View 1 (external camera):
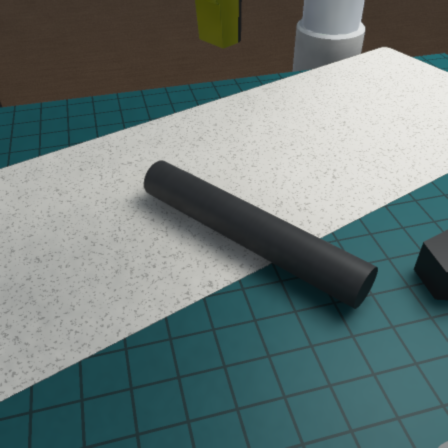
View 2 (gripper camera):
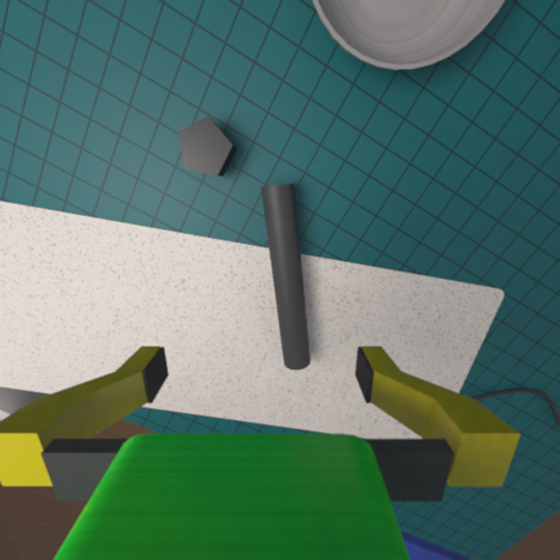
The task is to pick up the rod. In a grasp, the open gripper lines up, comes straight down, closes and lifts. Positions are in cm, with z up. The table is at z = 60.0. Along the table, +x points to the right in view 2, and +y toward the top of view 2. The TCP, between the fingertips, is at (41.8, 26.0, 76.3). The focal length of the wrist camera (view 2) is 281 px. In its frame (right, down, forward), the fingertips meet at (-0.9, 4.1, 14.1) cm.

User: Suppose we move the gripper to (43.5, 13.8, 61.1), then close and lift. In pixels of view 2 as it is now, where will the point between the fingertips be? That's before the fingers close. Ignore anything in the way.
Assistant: (287, 372)

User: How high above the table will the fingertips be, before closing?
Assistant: 1.1 cm

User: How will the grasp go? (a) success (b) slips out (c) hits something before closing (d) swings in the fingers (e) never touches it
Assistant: e
